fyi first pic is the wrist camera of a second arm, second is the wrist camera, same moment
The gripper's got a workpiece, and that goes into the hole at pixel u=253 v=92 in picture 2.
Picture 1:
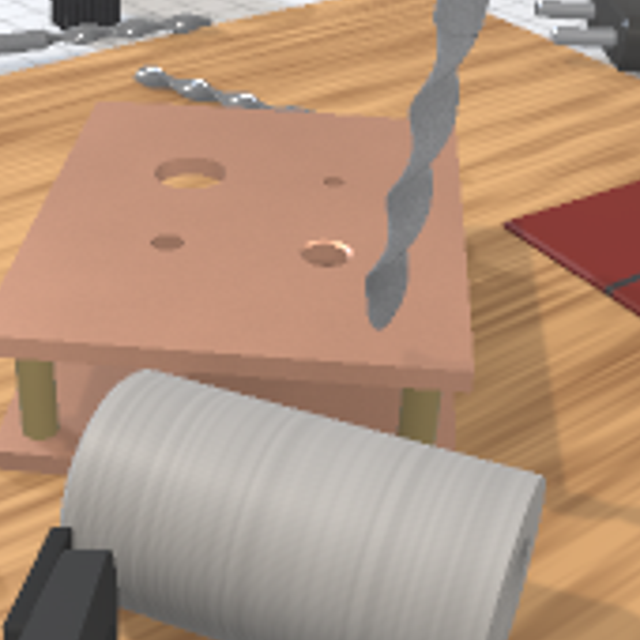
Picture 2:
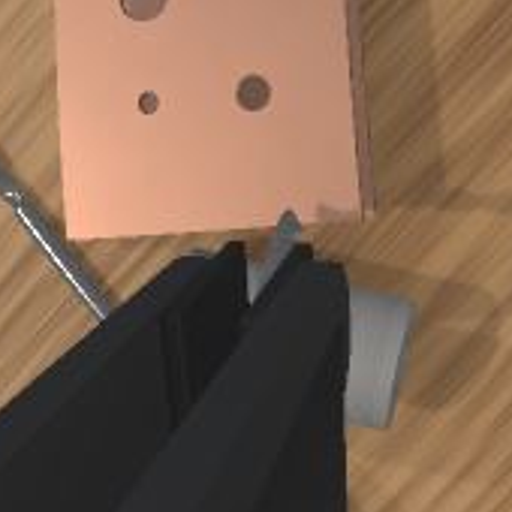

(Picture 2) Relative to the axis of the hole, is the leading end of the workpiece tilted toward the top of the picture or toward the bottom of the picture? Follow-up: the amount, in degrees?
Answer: Up, 11 degrees
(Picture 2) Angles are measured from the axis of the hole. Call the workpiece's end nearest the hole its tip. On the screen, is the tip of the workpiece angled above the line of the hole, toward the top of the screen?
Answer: Yes
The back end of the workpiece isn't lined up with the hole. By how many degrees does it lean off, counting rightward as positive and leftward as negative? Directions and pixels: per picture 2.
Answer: +9°
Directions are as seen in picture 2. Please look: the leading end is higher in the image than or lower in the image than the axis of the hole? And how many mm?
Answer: Lower, 24 mm
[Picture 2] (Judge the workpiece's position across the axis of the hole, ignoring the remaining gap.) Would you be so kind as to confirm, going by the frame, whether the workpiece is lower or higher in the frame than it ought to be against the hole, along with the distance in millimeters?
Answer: Lower, 24 mm
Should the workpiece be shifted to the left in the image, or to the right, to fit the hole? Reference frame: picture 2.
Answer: It should be shifted to the left.
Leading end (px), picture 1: [376, 315]
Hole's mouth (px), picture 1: [325, 252]
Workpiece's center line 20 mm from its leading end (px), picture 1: [414, 181]
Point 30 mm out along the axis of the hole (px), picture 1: [336, 42]
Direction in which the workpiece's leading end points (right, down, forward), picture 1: [-0.14, 0.69, 0.71]
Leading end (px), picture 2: [291, 221]
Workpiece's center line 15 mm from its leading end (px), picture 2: [286, 240]
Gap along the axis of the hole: 6 mm
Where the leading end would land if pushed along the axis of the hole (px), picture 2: [298, 220]
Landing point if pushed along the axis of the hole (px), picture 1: [373, 360]
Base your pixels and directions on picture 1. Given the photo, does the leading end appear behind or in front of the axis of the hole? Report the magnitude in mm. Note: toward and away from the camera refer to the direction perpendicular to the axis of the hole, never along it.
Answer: In front, 25 mm
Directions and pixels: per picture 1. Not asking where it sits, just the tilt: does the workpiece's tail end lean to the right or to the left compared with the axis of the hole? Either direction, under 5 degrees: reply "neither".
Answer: Right
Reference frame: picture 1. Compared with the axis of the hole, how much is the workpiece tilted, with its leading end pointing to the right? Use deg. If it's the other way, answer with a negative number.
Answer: -8
